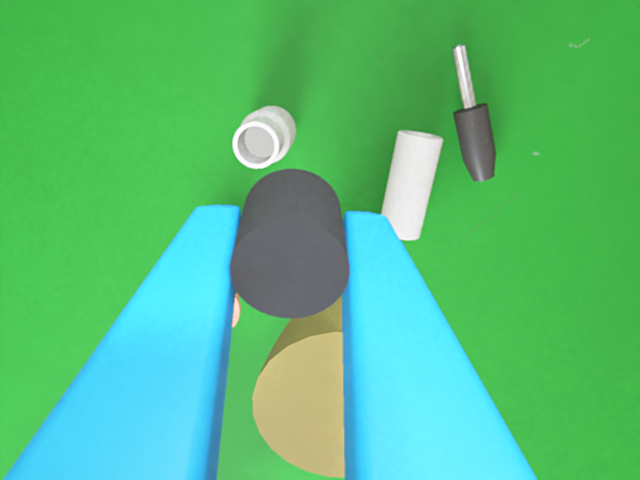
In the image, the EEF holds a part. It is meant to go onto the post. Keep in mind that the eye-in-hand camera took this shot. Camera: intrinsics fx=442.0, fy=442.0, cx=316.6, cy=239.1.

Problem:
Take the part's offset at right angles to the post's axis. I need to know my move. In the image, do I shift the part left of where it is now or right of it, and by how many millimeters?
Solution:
Left of it, 14 mm
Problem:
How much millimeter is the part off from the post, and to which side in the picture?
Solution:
14 mm to the right
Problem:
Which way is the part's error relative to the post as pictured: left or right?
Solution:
Right
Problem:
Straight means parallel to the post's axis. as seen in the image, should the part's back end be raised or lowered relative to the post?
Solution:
it should be raised.
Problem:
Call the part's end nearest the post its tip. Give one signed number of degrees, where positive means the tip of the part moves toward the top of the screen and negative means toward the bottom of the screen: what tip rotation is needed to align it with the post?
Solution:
-11
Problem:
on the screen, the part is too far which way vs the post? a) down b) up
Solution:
a
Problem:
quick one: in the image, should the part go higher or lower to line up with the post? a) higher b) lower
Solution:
a
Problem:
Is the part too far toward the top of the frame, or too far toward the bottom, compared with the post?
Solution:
Too far toward the bottom
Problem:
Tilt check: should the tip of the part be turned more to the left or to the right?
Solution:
right
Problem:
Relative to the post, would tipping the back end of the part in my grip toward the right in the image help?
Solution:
No
